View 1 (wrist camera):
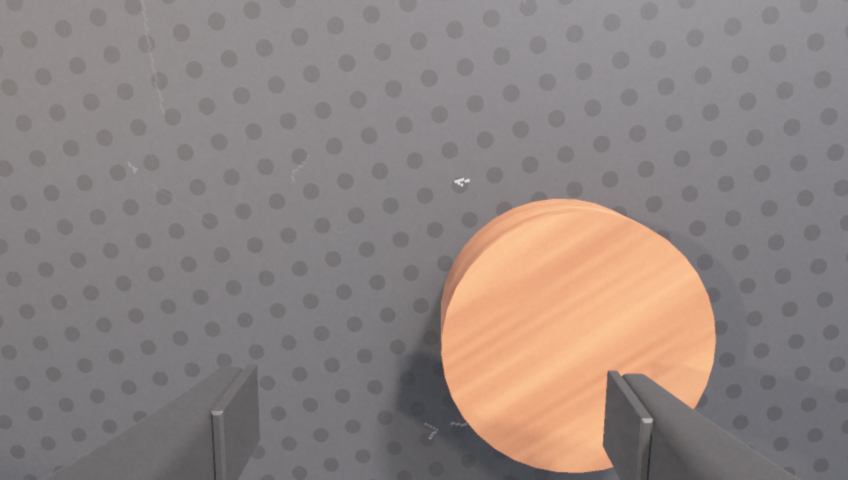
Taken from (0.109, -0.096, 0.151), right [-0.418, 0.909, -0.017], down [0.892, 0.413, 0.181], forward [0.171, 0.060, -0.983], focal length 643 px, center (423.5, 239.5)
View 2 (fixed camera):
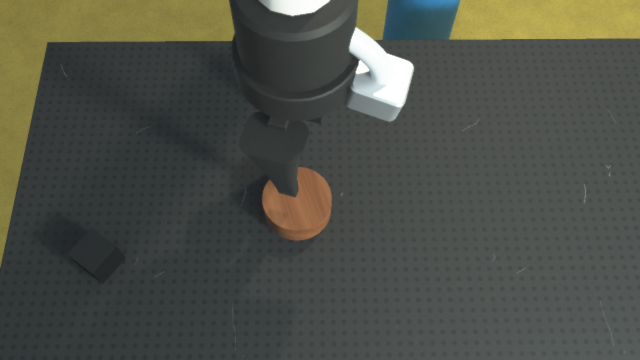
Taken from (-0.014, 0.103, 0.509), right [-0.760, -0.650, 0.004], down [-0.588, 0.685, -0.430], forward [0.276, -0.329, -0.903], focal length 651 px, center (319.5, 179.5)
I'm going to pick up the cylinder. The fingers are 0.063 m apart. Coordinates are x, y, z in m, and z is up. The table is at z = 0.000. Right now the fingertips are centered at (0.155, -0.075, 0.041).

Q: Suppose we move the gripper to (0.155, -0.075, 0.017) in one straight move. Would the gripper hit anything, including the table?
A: Yes.

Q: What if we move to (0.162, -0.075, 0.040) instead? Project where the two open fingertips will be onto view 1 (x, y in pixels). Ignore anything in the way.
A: (246, 432) and (585, 438)

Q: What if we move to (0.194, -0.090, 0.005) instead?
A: (186, 449) and (441, 454)
